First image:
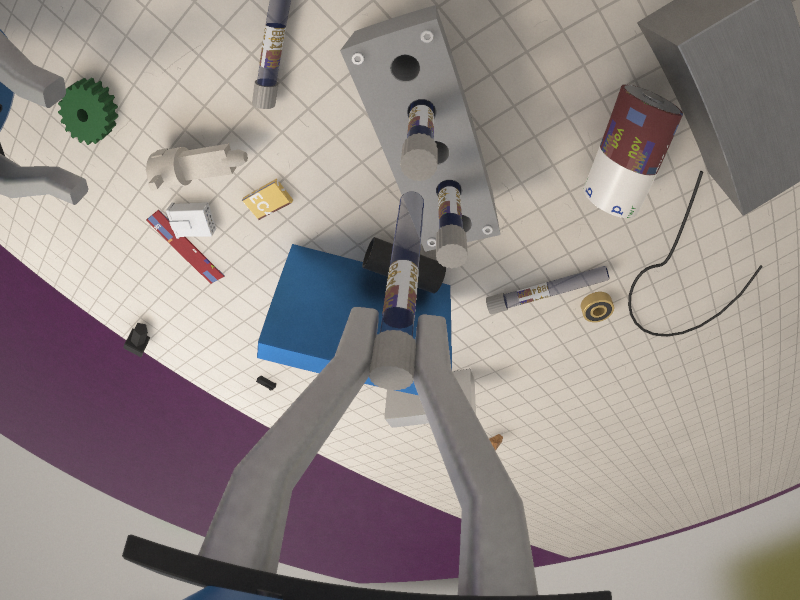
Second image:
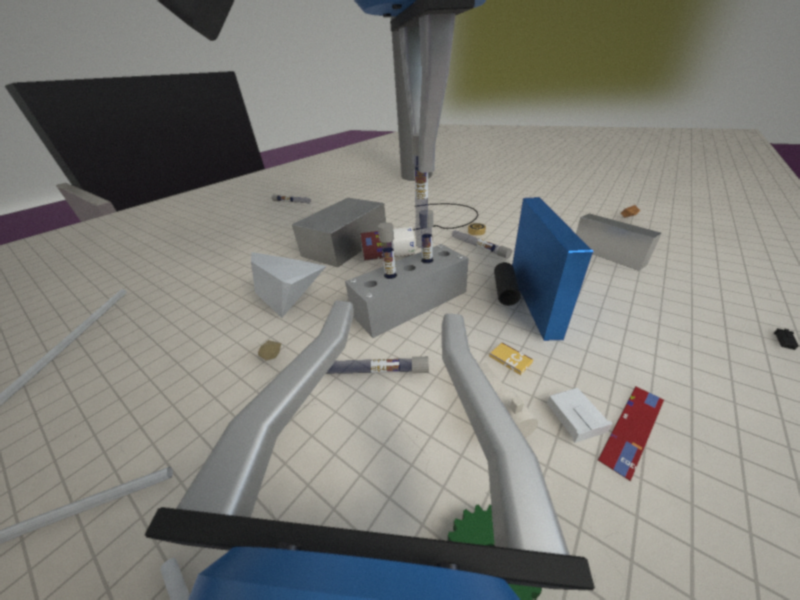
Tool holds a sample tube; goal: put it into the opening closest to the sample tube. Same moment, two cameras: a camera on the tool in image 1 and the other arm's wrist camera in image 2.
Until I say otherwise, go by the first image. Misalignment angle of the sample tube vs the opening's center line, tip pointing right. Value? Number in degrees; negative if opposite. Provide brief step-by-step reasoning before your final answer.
Tip at (412, 200)
50 mm back along its center line: (401, 290)
If it were straight, that would be at (405, 288)
The difference has a component of 4.2 px left
At about 3.17 px/mm, that's 4.2 / 3.17 = 1.3 mm
Its rear end leans asin(1.3 / 50) = 1° that way, so its tip points right
=> 1
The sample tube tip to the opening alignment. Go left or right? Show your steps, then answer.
Tip at (412, 200), opening at (436, 153)
Gap along the axis ≈ 24.2 mm
Pushed straight in, it lands at (414, 170)
Its miss has a component of 21.4 px left
Scale that way ≈ 2.3 px/mm
Offset = 21.4 / 2.3 = 9.3 mm
=> right
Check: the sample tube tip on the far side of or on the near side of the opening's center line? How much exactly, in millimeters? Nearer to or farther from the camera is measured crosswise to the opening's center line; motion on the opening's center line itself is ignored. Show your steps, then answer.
The first image: tip at (412, 200), opening at (436, 153)
The second image: tip at (421, 245), opening at (409, 267)
Let g be the gap along the axis, d the offset away from the first image's camera, and s the offset to the right in the first image
s ≈ -9.3 mm
In the first image it looks 18.9 mm out along the axis: 0.46 g + 0.89 d + 0.05 s = 18.9
In the second image it looks 17.5 mm out along the axis: 0.86 g + 0.12 d + 0.49 s = 17.5
Solving: g = 24.4 mm, d = 9.2 mm
=> 9.2 mm to the far side
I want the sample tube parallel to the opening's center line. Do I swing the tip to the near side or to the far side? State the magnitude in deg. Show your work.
If it were straight, the sample tube would be seen about 33° from end-on
It's seen about 34° from end-on
Its rear end leans 34 - 33 = 1° to the far side, so its tip points to the near side
=> 1° to the far side
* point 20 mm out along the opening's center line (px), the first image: (436, 176)
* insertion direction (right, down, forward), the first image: [0.06, -0.72, 0.69]
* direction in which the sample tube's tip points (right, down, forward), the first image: [0.09, -0.73, 0.68]
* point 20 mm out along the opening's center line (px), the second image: (408, 247)
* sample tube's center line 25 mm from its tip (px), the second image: (421, 217)
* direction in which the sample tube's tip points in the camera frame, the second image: [0.05, 0.79, 0.61]
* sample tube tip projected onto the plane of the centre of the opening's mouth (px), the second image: (422, 270)
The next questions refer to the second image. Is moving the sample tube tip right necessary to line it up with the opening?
no
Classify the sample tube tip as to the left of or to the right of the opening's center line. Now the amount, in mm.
11.4 mm right
